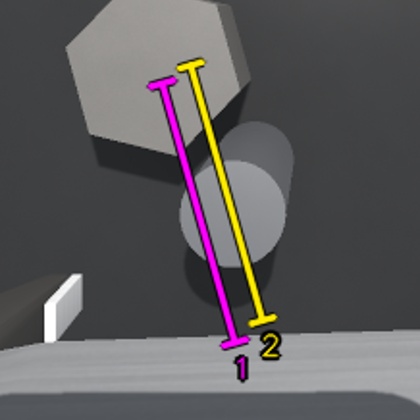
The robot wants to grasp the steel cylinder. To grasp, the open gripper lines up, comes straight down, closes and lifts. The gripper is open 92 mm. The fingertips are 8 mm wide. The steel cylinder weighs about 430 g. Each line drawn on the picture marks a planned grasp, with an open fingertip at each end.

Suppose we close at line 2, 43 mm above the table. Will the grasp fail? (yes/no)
no
